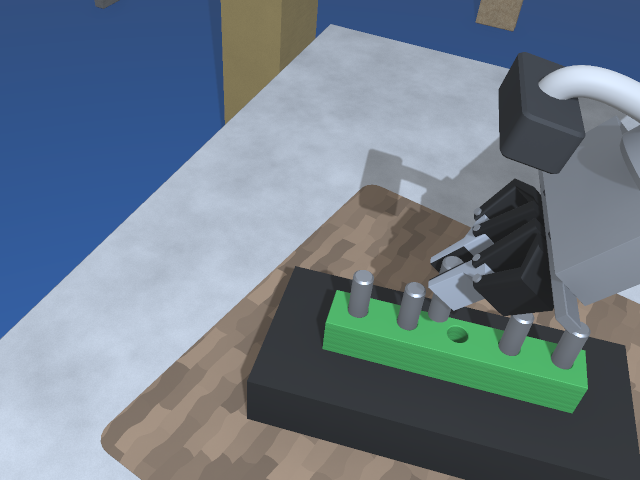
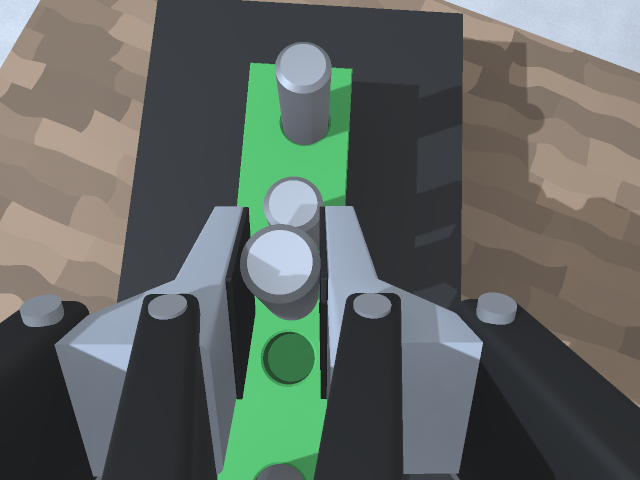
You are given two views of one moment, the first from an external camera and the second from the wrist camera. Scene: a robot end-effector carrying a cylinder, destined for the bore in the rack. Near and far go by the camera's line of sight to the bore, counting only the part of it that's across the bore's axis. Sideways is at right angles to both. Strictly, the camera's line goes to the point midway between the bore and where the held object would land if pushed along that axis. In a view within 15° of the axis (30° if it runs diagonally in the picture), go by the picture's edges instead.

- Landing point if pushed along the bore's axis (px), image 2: [293, 298]
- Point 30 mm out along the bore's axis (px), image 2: [282, 358]
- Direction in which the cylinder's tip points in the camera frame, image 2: [-0.01, 0.20, 0.98]
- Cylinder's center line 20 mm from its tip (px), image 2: [287, 283]
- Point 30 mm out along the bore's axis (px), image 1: [469, 301]
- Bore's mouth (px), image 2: [288, 357]
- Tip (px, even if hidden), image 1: [437, 315]
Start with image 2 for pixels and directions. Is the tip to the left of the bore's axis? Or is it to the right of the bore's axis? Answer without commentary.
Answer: Right
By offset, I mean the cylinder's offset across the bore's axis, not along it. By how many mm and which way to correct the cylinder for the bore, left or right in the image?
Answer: 1.0 mm left
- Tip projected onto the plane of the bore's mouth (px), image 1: [434, 327]
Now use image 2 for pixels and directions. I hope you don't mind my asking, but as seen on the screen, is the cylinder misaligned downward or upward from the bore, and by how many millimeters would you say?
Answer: Upward, 14.8 mm
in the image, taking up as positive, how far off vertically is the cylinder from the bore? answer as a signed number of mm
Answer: +14.8 mm
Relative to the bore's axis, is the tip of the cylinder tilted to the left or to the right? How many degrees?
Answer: 0°
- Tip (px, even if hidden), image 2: [291, 294]
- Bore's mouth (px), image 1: [457, 334]
